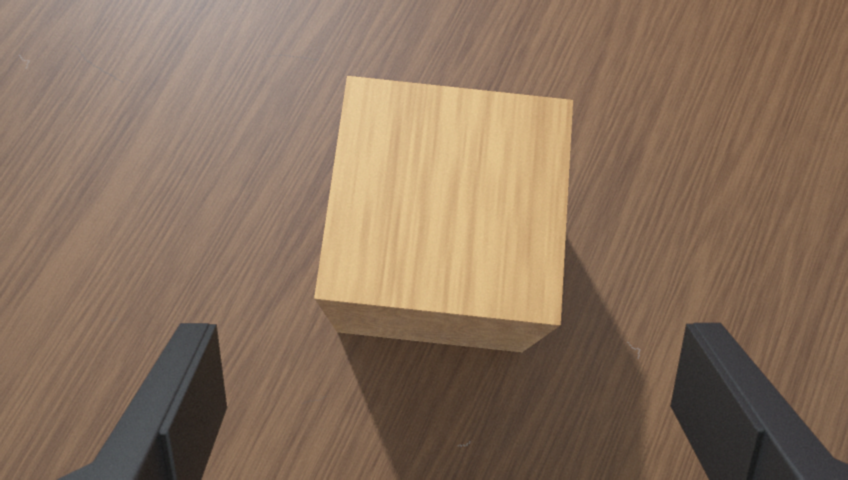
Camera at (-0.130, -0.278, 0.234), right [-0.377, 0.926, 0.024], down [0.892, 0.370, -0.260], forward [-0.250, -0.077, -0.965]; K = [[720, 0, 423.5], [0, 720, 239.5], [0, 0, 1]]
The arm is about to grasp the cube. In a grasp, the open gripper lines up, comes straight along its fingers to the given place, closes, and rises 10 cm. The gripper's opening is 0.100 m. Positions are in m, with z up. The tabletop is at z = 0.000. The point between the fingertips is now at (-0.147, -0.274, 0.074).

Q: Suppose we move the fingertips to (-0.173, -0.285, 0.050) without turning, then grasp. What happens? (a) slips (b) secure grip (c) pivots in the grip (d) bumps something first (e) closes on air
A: b
